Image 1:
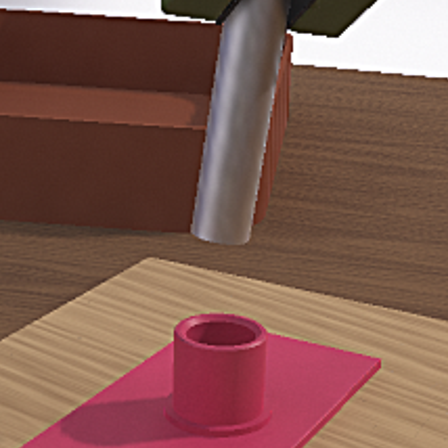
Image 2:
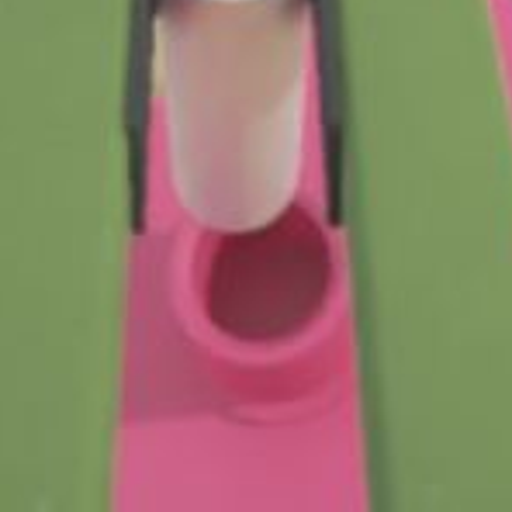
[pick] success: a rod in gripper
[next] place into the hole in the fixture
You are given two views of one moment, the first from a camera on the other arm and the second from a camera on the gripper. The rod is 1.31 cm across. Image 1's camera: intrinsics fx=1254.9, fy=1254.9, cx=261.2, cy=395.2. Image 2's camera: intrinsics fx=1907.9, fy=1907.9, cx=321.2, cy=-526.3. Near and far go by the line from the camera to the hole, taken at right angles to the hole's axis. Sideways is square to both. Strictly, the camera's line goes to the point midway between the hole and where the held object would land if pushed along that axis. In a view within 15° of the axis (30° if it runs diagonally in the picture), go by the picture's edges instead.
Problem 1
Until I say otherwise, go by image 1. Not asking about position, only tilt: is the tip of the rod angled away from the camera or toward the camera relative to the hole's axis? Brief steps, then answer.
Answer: Tip at [220, 234]
30 mm back along its center line: [242, 100]
If it were straight, that would be at [225, 99]
The difference has a component of 1.1 px away from the camera
At about 1.05 px/mm, that's 1.1 / 1.05 = 1.0 mm
Its top leans asin(1.0 / 30) = 2° that way, so its tip points toward the camera
So: toward

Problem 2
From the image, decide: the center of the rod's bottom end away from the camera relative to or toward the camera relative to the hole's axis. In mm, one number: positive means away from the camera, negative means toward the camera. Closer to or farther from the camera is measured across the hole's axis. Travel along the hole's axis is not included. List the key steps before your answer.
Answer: Image 1: tip at [220, 234], hole at [221, 330]
Image 2: tip at [235, 166], hole at [259, 264]
Let g be the gap along the axis, d the offset away from image 1's camera, and s the offset to the right in image 1
s ≈ -1.1 mm
In image 1 it looks 21.1 mm out along the axis: 0.92 g + 0.39 d = 21.1
In image 2 it looks 9.6 mm out along the axis: 0.28 g + 0.75 d - 0.6 s = 9.6
Solving: g = 21.2 mm, d = 4.0 mm
So: 4.0

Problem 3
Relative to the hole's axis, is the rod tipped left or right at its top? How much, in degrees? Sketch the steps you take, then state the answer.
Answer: Tip at [220, 234]
30 mm back along its center line: [242, 100]
If it were straight, that would be at [225, 99]
The difference has a component of 16.7 px right
At about 4.71 px/mm, that's 16.7 / 4.71 = 3.5 mm
Its top leans asin(3.5 / 30) = 7° that way, so its tip points left
So: 7 degrees right
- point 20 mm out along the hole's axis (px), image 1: [224, 246]
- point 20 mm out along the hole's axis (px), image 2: [236, 212]
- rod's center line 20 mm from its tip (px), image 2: [235, 101]
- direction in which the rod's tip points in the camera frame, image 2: [-0.03, 0.60, 0.80]
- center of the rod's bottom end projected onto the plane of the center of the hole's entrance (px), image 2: [259, 224]
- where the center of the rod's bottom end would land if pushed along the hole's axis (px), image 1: [216, 323]

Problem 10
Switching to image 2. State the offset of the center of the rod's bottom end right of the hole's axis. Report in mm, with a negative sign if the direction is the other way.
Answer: 1.7

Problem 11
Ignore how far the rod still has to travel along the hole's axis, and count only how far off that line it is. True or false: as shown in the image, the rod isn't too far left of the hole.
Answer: True
